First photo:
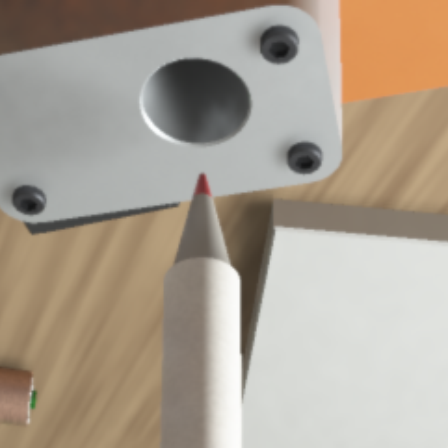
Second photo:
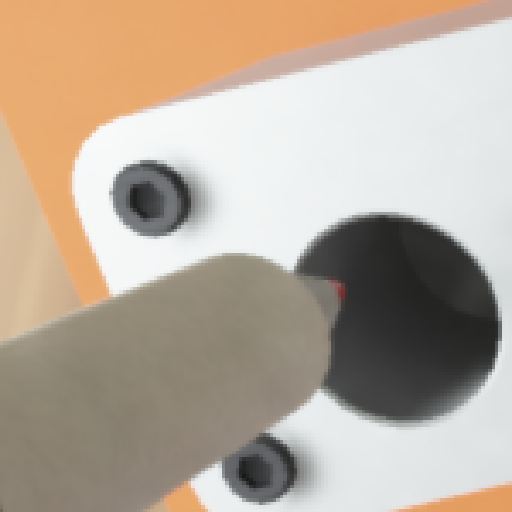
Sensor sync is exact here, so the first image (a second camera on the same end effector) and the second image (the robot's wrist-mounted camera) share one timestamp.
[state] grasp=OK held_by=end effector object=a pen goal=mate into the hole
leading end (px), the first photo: (202, 175)
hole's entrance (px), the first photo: (195, 104)
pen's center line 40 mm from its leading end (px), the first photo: (200, 424)
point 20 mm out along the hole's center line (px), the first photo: (189, 212)
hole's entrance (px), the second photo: (396, 321)
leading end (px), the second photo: (337, 290)
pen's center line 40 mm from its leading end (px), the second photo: (97, 416)
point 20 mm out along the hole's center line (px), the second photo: (321, 393)
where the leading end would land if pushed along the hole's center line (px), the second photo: (370, 262)
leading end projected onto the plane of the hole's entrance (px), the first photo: (204, 128)
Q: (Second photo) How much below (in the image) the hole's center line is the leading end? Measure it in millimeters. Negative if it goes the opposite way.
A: -4.2
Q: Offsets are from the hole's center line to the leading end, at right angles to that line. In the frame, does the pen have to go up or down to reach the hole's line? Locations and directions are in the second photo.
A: It has to go down in the frame.
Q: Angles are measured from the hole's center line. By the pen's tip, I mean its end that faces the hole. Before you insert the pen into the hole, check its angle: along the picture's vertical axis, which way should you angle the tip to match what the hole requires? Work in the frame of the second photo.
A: Up
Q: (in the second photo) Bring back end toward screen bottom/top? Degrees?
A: Toward screen bottom, 3°
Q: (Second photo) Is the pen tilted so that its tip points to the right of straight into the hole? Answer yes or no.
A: yes
